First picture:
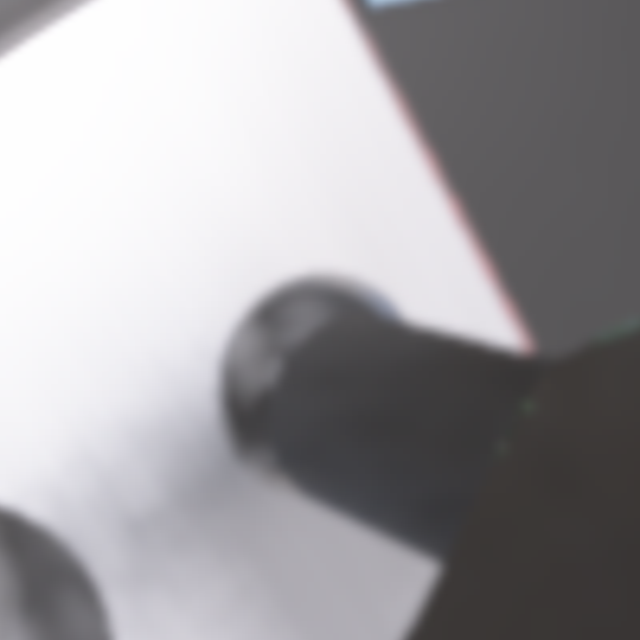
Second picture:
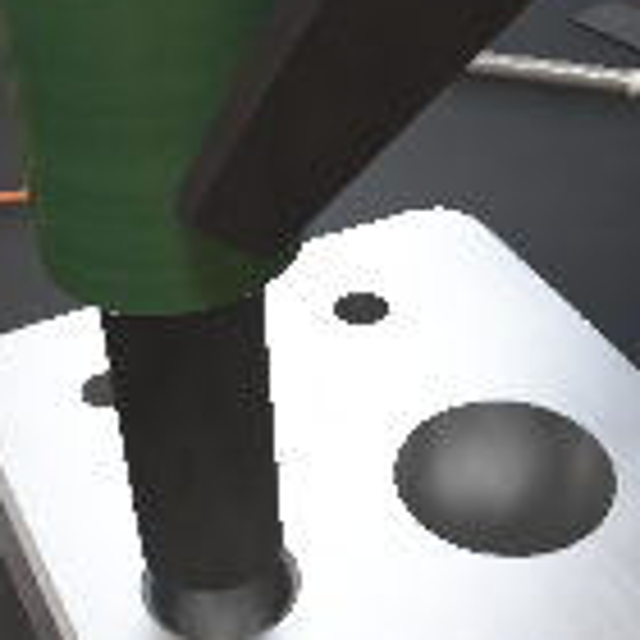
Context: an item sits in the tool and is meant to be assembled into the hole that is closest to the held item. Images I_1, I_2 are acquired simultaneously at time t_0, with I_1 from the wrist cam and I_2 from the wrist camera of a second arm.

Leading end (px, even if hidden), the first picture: (349, 408)
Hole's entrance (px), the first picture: (321, 385)
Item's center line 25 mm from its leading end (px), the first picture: (482, 457)
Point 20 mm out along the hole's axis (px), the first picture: (414, 413)
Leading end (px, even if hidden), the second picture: (213, 550)
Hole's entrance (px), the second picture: (220, 581)
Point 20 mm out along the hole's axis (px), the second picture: (209, 478)
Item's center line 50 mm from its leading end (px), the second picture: (173, 234)
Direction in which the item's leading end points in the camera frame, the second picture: [0.06, 0.77, 0.63]
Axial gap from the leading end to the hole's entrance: 4.5 mm
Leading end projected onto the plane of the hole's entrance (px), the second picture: (215, 571)
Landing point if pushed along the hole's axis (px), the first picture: (330, 402)
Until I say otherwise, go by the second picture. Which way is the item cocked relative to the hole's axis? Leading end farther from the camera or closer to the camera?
Closer
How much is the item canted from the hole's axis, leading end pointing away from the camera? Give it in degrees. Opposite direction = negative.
-2
